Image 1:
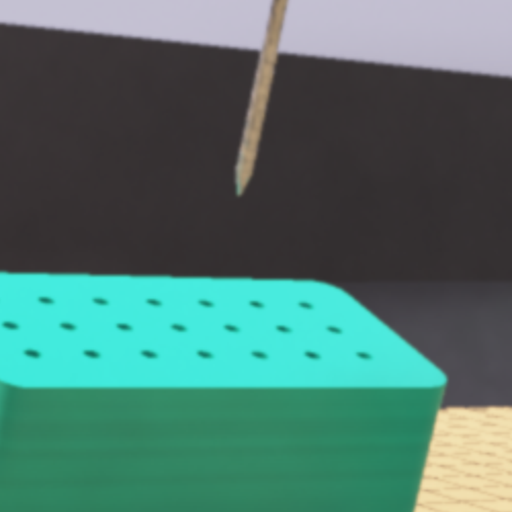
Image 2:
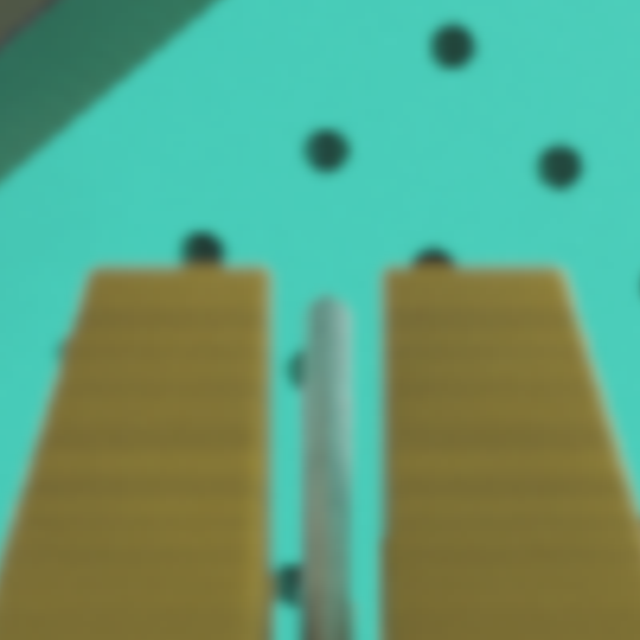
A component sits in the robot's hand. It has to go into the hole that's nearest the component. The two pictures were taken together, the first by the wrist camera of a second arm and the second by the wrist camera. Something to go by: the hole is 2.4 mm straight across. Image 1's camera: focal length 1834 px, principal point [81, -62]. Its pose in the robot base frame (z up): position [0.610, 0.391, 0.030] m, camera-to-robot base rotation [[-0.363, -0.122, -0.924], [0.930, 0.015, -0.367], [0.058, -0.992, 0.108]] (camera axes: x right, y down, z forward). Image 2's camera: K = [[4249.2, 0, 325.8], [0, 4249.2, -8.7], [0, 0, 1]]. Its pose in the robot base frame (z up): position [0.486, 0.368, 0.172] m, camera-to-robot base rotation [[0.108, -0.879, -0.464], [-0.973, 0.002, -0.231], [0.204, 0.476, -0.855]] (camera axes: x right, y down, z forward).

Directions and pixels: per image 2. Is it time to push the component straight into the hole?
Yes. It's lined up and straight, so guide it straight in.
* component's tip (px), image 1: [239, 194]
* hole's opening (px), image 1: [205, 354]
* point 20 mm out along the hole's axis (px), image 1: [237, 204]
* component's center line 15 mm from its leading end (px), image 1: [263, 78]
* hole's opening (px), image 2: [326, 151]
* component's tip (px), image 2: [326, 295]
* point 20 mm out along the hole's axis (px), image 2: [326, 290]
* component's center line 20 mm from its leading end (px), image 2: [326, 469]
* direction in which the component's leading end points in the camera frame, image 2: [0.00, -0.26, 0.97]
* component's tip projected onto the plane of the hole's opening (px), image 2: [326, 146]
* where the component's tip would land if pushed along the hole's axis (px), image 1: [205, 355]
